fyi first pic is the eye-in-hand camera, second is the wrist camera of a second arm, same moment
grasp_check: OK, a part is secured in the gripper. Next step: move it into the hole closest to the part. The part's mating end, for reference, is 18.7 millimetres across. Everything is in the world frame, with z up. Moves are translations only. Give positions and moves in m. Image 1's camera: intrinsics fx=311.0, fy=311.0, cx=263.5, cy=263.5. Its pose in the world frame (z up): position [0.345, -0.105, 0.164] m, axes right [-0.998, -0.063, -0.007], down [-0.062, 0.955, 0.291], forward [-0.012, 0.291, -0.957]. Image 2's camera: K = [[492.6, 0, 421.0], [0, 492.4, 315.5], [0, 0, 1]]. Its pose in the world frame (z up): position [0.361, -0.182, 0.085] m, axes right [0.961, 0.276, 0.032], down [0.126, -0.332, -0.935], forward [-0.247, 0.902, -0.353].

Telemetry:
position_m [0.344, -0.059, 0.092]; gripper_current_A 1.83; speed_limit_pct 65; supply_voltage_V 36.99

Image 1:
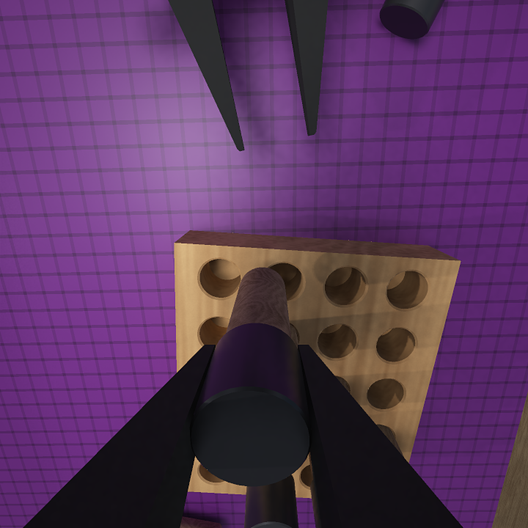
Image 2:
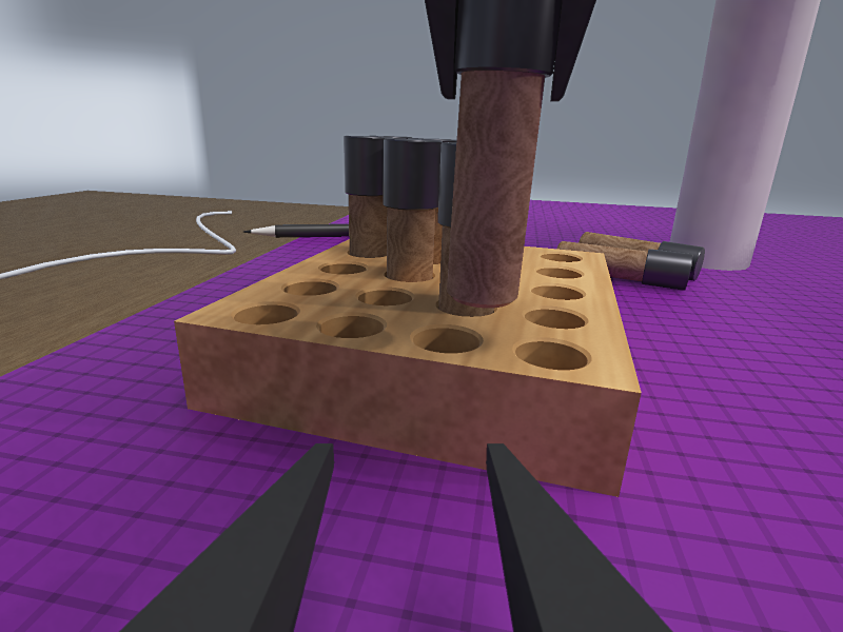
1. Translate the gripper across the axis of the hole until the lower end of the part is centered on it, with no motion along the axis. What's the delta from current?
[-0.009, 0.003, 0.000]

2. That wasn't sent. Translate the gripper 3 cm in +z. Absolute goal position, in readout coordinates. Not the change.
[0.344, -0.059, 0.122]

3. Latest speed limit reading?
65%
